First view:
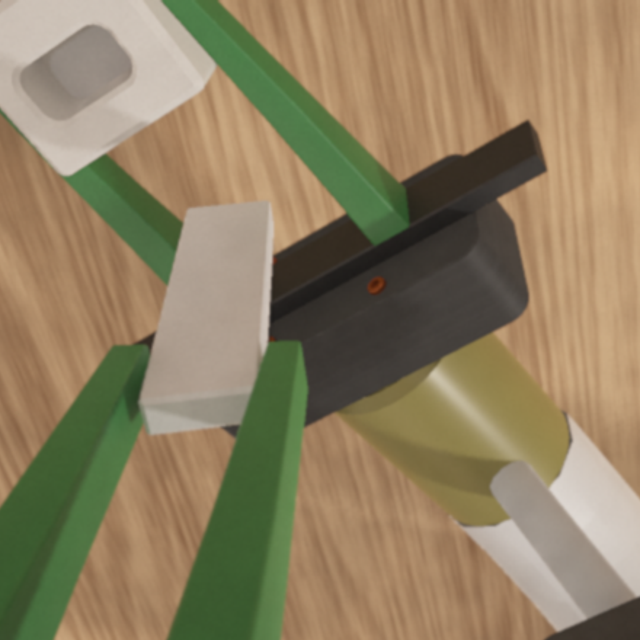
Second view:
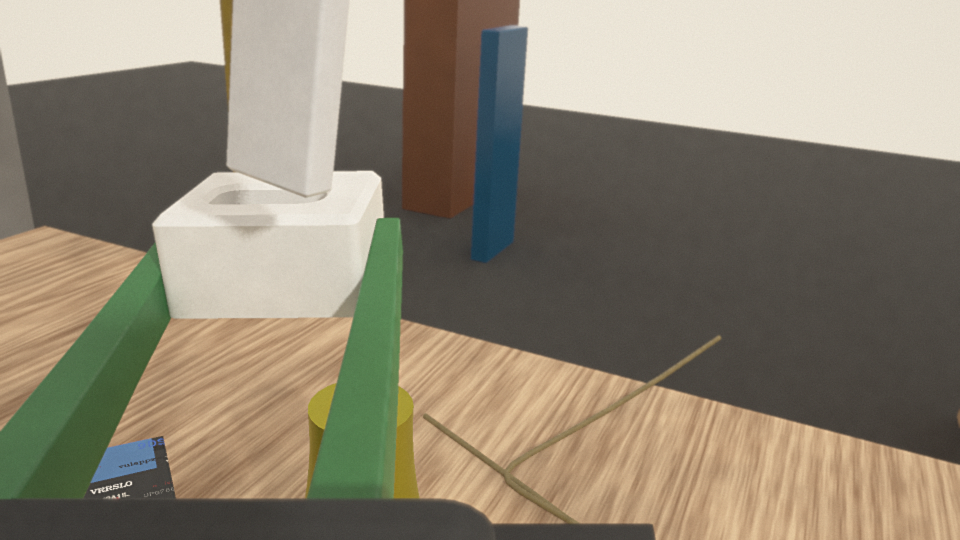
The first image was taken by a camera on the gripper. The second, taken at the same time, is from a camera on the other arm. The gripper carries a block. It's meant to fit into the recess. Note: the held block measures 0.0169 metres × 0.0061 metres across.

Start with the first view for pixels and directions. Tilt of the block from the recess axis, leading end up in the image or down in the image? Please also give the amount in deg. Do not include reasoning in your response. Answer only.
down, 6°
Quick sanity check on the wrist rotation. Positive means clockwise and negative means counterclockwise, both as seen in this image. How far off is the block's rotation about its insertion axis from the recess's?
28°
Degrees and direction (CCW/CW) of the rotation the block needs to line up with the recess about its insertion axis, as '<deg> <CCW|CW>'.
28 CCW
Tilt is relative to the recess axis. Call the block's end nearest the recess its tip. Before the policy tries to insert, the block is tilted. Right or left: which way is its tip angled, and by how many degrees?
Left, 9 degrees
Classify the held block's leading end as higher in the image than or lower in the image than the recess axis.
lower
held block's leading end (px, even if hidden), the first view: (231, 217)
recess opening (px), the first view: (74, 75)
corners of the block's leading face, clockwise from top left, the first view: (191, 210), (266, 202), (270, 224), (195, 231)
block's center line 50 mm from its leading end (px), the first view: (215, 321)
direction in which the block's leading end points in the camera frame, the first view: [-0.15, -0.49, 0.86]
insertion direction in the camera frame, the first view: [0.00, -0.58, 0.82]
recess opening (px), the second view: (268, 193)
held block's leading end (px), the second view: (278, 181)
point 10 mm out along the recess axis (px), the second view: (262, 146)
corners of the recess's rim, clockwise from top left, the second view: (201, 202), (222, 185), (330, 184), (317, 201)
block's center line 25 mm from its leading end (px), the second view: (289, 16)
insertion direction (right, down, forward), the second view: [0.02, 0.92, 0.38]
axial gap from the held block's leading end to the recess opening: 1.32 cm
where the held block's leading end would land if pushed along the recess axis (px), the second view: (287, 259)
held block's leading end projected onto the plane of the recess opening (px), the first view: (243, 190)
